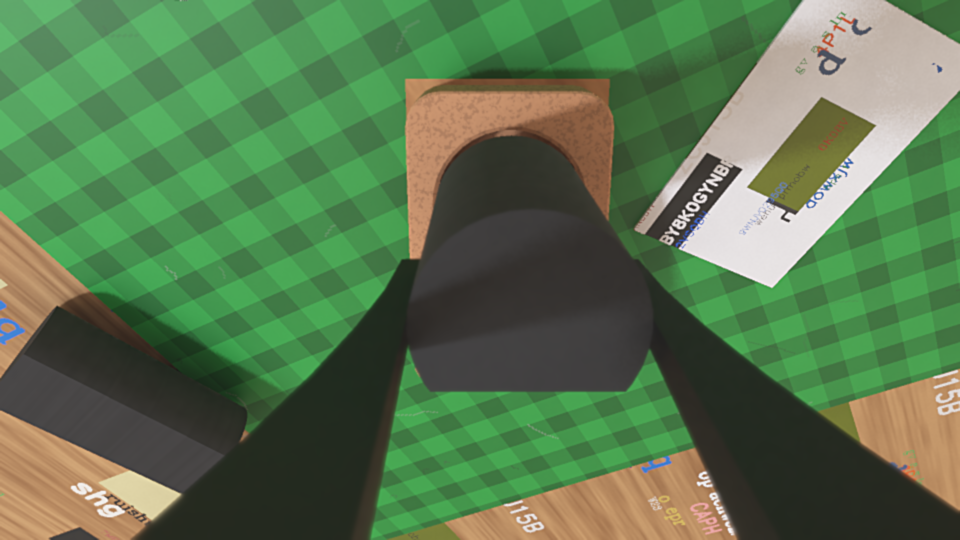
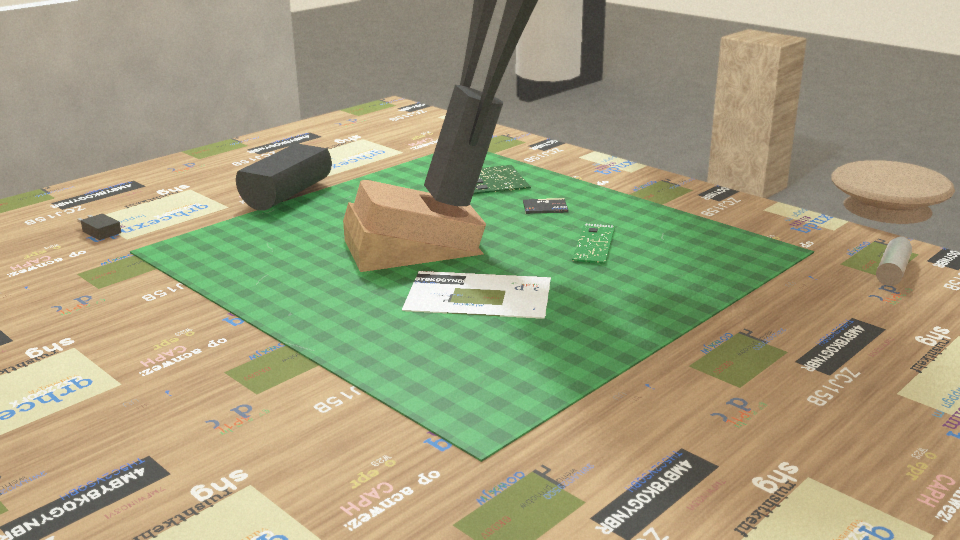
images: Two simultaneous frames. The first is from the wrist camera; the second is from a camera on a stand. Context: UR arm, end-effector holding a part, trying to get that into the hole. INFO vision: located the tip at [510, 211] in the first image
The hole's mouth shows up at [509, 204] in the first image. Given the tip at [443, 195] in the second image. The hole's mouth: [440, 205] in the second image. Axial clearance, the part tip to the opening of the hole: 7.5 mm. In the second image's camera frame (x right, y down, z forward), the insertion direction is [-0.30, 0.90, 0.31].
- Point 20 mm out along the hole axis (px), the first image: [513, 225]
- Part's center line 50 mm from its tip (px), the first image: [521, 279]
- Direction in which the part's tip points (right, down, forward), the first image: [0.00, -0.32, 0.95]
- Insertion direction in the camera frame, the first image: [0.00, -0.33, 0.94]
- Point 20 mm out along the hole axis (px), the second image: [449, 178]
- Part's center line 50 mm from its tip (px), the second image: [466, 126]
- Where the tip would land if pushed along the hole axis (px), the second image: [440, 205]
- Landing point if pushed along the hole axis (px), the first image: [509, 204]

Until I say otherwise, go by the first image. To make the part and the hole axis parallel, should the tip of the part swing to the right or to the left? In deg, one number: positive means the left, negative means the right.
0
